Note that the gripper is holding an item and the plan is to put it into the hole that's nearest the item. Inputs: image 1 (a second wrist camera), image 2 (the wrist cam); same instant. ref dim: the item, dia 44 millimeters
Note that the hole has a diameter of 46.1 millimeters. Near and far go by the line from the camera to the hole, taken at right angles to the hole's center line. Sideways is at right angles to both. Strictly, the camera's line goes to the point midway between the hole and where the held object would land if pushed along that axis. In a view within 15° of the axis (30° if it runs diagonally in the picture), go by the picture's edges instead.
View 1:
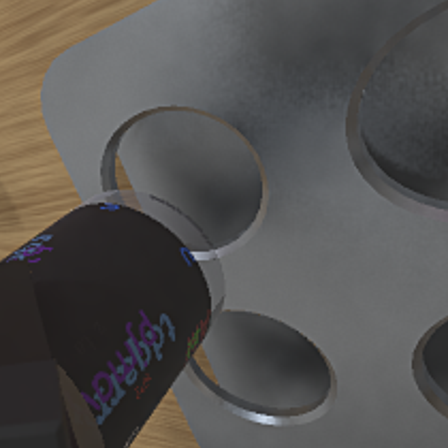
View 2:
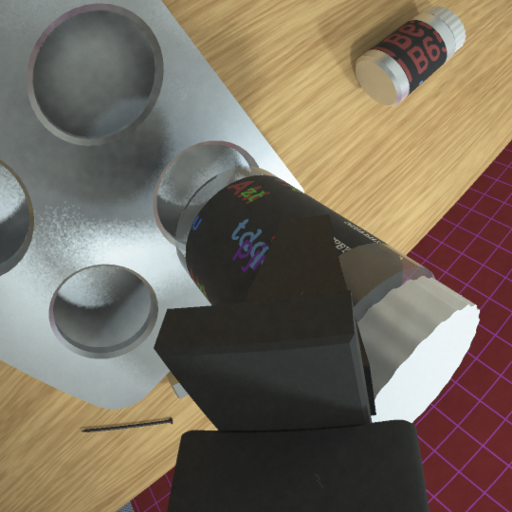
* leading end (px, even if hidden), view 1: [140, 268]
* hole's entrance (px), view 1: [176, 189]
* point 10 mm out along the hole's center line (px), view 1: [163, 205]
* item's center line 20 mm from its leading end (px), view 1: [99, 308]
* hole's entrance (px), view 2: [211, 199]
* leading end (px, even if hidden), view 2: [234, 226]
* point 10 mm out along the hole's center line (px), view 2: [220, 208]
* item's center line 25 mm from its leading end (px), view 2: [275, 263]
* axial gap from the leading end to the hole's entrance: 0.0343 m
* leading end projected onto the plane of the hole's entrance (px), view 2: [200, 193]
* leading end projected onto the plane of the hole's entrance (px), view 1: [187, 205]
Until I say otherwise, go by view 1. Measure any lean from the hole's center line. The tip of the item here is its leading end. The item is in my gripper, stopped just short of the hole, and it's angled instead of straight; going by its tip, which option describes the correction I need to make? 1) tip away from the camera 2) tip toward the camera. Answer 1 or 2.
2
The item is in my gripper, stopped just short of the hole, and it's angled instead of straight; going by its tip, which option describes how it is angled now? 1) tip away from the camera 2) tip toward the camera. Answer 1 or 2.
1
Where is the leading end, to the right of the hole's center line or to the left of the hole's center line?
right
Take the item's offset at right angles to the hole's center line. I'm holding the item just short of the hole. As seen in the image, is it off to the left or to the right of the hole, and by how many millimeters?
To the right, 5.4 mm
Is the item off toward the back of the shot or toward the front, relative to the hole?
Toward the back
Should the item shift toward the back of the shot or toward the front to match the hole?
Toward the front
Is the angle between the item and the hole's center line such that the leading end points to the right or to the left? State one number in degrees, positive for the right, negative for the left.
+5
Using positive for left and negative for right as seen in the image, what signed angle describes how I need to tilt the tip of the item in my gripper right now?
5°
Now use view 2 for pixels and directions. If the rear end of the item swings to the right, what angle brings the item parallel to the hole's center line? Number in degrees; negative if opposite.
-4
